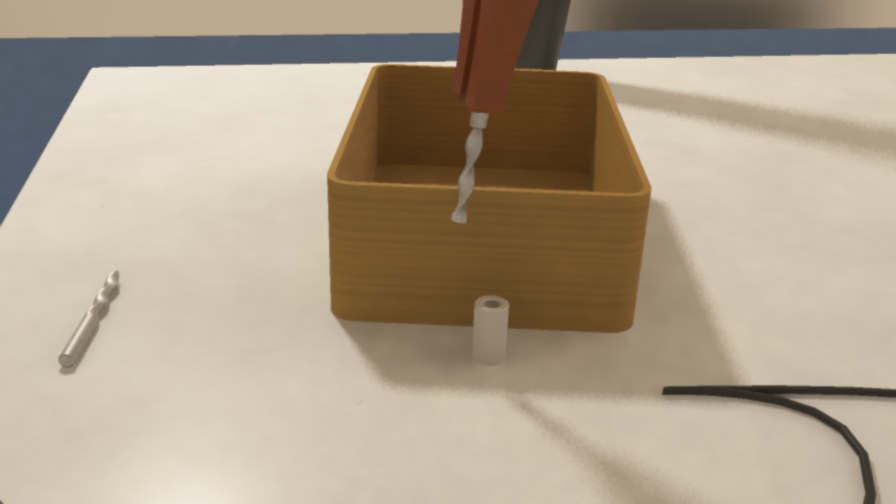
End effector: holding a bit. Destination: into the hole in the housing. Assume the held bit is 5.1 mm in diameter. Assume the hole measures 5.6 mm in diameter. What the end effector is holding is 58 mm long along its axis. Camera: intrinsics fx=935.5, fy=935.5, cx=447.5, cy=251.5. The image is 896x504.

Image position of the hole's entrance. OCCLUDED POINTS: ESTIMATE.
(491, 303)
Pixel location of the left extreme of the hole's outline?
(483, 302)
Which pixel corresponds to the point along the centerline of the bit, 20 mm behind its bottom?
(470, 163)
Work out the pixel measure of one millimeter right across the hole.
3.1
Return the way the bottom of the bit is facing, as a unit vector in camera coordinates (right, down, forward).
[-0.18, 0.89, 0.43]
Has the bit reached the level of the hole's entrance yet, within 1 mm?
no
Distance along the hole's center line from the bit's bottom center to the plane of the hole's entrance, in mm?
23.7 mm
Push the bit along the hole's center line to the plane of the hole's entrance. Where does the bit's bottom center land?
(455, 286)
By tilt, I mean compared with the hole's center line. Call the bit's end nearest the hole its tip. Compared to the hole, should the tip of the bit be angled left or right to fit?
Right.
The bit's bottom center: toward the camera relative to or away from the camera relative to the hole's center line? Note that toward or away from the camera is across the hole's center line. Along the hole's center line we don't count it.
away
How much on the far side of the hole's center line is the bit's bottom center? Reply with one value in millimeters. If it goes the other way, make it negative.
10.3
